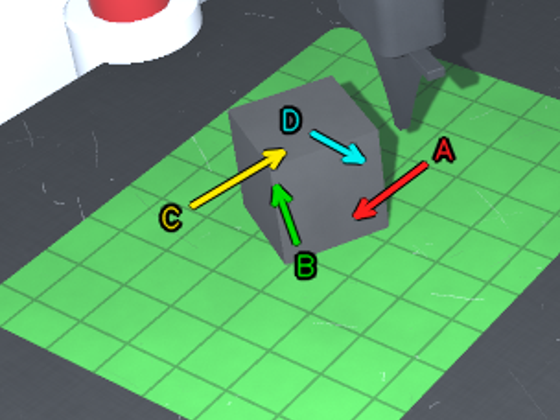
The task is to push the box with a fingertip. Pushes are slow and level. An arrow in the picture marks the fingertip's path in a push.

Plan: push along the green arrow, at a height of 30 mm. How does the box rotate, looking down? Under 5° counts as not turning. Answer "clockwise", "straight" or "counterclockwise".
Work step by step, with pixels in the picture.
The push goes from (296, 242) to (276, 187).
In the picture, it goes mostly up.
The center of mass is at (308, 169). Projected to the push's height, it's at (309, 174).
The push's line passes left of the center of mass.
Pushing up, left of the center of mass, turns it clockwise.
Answer: clockwise
